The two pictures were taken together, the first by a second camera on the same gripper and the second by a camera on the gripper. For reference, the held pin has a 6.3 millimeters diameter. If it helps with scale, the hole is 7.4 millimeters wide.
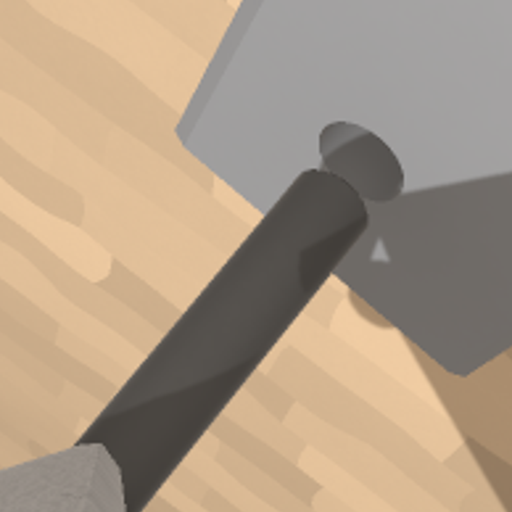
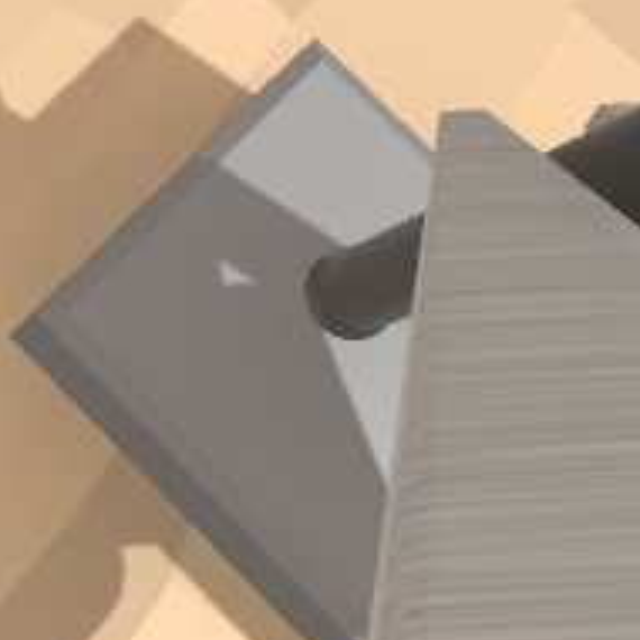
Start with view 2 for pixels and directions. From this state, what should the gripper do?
It's lined up and straight, so push it straight in.
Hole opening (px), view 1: [360, 162]
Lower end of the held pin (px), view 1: [334, 200]
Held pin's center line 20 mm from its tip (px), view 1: [173, 398]
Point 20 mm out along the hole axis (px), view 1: [203, 356]
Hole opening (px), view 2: [351, 293]
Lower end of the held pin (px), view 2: [361, 288]
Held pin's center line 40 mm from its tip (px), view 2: [586, 199]
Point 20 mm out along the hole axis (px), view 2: [439, 260]
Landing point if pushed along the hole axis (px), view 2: [347, 293]
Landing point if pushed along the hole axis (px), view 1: [362, 166]
